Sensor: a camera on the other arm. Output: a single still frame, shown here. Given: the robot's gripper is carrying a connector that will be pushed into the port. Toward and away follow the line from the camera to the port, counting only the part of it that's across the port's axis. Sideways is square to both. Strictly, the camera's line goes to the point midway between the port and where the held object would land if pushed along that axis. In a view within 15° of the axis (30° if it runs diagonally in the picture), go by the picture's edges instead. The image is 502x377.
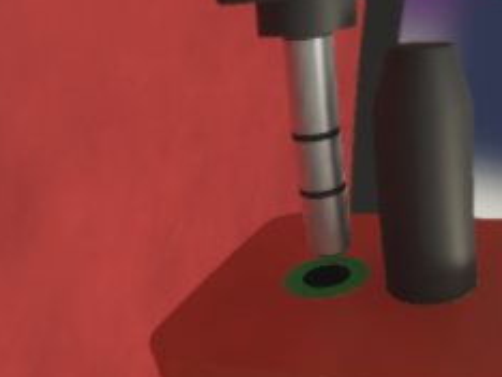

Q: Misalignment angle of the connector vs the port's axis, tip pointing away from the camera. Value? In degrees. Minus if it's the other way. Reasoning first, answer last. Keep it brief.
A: If it were straight, the connector would be seen about 66° from end-on
It's seen about 63° from end-on
Its rear end leans 66 - 63 = 3° toward the camera, so its tip points away from the camera
=> +3

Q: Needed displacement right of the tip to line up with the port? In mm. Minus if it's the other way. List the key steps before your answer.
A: Tip at (331, 249), port at (326, 276)
Gap along the axis ≈ 4.1 mm
Pushed straight in, it lands at (335, 276)
Its miss has a component of 8.8 px right
Scale that way ≈ 6.95 px/mm
Offset = 8.8 / 6.95 = 1.3 mm
=> -1.3

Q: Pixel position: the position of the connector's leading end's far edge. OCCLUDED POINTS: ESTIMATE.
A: (330, 242)

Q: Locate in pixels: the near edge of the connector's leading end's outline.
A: (332, 257)

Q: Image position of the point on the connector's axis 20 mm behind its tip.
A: (313, 107)

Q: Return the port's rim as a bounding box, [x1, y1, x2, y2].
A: [302, 264, 350, 288]

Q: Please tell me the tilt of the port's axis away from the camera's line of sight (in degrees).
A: 64°

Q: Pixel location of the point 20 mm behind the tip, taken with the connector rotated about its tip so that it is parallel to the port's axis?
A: (316, 105)
